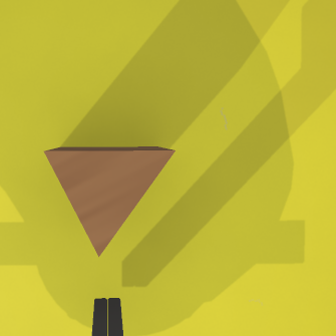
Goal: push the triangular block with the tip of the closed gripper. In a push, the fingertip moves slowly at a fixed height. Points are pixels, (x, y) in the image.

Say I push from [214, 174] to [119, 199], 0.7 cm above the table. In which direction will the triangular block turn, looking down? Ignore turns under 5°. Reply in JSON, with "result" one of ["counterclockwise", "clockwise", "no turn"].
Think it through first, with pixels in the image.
In the image, it goes mostly left.
The center of mass is at [106, 178].
The push's line passes below the center of mass.
Pushing left, below the center of mass, turns it clockwise.
Answer: {"result": "clockwise"}
